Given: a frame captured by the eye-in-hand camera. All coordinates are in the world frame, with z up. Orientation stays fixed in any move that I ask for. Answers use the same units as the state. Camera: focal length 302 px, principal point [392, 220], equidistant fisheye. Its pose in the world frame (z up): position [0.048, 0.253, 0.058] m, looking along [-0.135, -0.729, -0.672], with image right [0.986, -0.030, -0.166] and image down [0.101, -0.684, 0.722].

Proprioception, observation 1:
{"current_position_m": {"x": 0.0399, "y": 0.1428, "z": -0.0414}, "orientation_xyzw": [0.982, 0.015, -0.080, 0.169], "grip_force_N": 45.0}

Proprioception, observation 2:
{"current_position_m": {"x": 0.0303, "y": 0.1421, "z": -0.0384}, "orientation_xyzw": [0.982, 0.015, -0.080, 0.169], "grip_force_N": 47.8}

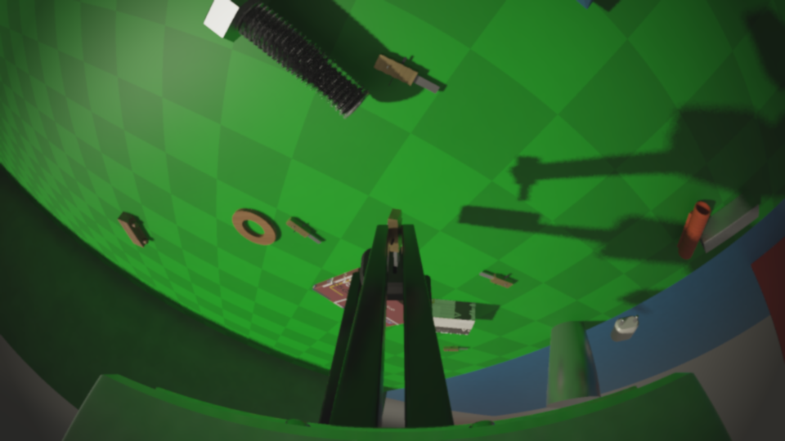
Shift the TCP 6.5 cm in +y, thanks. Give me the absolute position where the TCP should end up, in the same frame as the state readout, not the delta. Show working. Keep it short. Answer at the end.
Now at {"x": 0.0303, "y": 0.1421, "z": -0.0384}
Move by {"x": 0.0000, "y": 0.0650, "z": 0.0000}
x: 0.0303 + 0.0000 = 0.0303
y: 0.1421 + 0.0650 = 0.2071
z: -0.0384 + 0.0000 = -0.0384
Answer: {"x": 0.0303, "y": 0.2071, "z": -0.0384}
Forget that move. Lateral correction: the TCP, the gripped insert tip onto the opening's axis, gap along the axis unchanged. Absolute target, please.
{"x": 0.0286, "y": 0.1421, "z": -0.0401}
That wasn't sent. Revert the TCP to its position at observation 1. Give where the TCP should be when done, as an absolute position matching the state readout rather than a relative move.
{"x": 0.0399, "y": 0.1428, "z": -0.0414}
